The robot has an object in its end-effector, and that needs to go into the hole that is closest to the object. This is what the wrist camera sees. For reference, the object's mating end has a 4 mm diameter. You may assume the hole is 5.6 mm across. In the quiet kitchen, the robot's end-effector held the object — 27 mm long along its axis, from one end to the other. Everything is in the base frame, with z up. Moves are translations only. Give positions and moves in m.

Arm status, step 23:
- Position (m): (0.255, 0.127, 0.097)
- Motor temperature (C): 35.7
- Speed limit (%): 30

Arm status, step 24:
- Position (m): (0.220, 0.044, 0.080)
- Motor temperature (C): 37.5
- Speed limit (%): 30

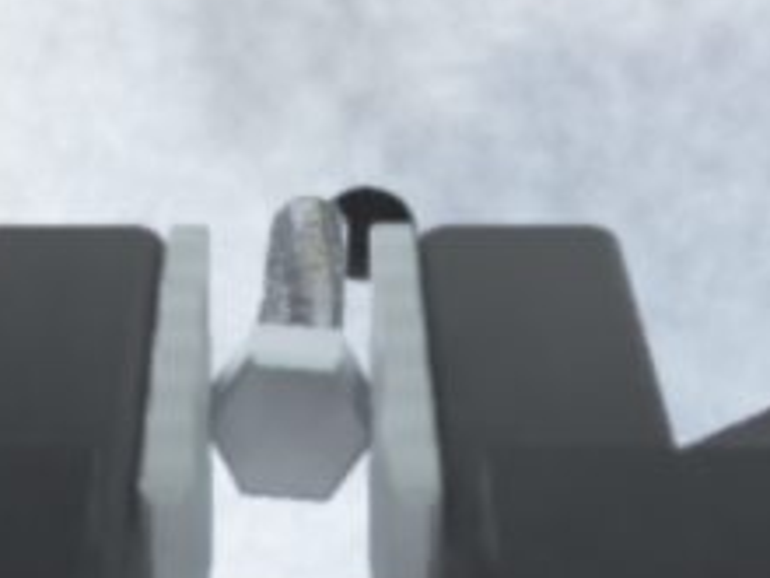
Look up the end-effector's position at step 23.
(0.255, 0.127, 0.097)
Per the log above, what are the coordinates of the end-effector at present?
(0.220, 0.044, 0.080)
